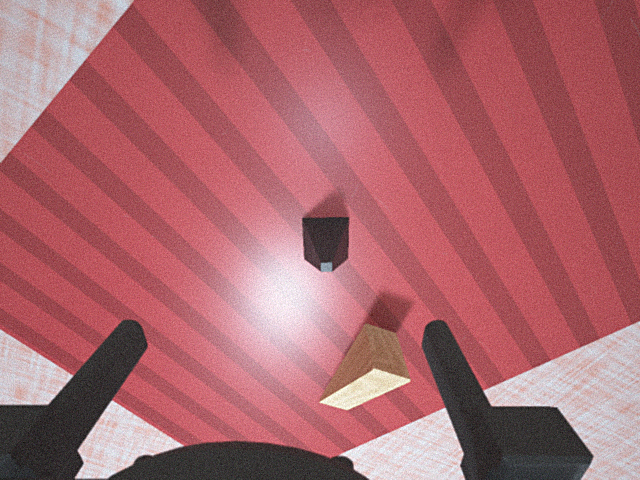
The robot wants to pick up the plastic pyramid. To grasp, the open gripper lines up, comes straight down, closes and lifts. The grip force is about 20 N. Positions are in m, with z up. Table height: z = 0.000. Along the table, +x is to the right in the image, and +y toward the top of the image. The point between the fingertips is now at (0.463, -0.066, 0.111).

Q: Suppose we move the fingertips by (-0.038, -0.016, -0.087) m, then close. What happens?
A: A finger hits the plastic pyramid on the way in.
